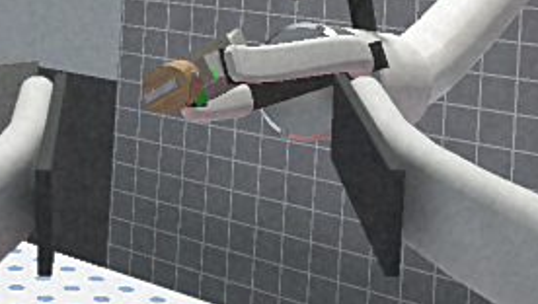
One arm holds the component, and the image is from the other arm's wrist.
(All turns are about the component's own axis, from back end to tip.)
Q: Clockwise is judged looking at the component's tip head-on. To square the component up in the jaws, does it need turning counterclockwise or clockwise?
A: Clockwise
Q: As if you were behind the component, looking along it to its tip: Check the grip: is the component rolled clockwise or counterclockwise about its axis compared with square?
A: Clockwise
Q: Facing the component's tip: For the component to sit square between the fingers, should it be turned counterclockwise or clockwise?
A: Clockwise
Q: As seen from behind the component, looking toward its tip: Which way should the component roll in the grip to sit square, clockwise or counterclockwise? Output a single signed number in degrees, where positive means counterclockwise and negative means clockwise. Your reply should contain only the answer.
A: 8
